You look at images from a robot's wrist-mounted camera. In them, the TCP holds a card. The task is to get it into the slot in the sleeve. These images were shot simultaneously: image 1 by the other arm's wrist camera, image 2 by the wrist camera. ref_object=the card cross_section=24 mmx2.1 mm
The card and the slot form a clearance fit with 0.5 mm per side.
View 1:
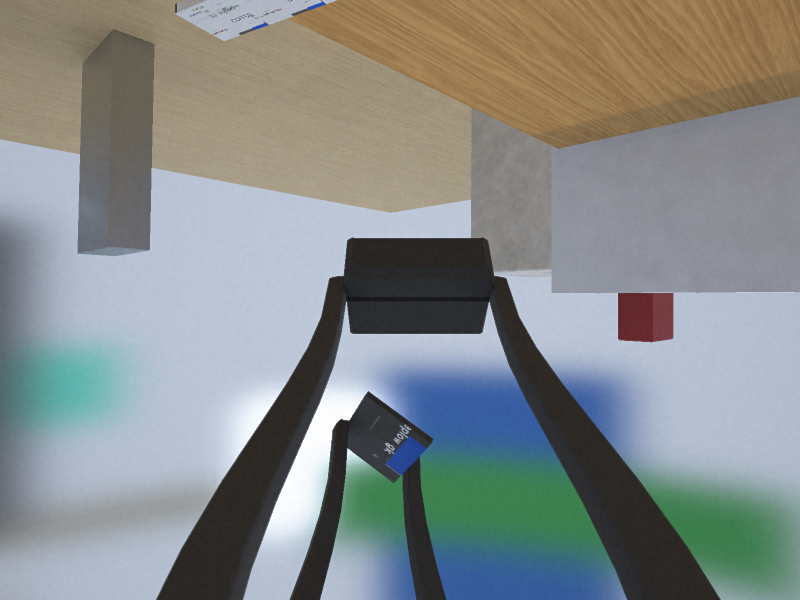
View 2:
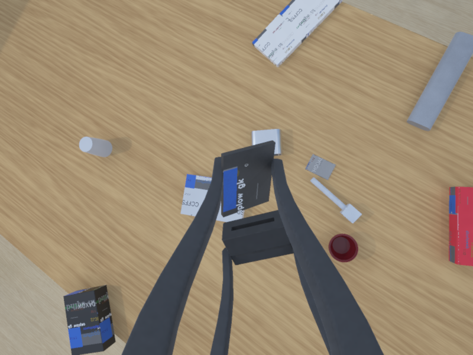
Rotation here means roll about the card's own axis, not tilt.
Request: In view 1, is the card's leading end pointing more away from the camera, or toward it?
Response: toward

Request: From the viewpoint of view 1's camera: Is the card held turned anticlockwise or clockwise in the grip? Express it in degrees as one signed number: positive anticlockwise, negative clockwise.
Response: -30

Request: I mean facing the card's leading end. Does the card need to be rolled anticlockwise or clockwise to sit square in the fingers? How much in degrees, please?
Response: anticlockwise, 30°

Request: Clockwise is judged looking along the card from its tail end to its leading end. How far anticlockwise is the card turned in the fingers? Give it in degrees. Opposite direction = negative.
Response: 30
